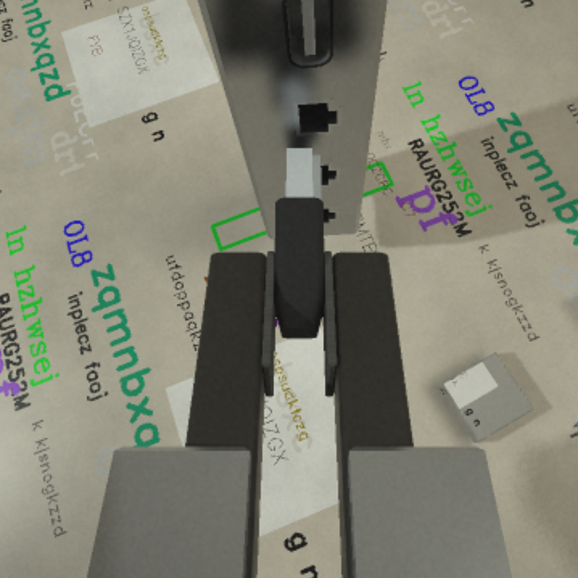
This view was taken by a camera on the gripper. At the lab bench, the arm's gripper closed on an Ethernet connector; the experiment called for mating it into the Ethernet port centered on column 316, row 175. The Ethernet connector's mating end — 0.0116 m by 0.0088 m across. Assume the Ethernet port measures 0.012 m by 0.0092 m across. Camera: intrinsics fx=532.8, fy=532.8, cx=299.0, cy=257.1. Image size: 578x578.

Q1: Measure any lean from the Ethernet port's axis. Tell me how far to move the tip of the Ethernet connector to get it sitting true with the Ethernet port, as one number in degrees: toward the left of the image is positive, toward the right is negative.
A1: 2.4°
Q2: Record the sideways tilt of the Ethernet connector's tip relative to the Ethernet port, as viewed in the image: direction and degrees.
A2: Right, 2.4°
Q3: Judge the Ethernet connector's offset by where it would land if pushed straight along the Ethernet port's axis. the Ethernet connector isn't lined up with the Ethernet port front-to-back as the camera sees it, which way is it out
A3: forward, toward the camera
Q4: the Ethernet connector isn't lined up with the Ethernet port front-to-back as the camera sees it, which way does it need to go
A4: back, away from the camera
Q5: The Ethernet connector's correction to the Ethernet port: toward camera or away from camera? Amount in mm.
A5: Away from camera, 16 mm.
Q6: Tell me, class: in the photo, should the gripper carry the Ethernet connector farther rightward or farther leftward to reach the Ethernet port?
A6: It should carry it farther rightward.
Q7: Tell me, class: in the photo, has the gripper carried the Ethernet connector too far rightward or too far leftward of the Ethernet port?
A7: It has carried it too far leftward.
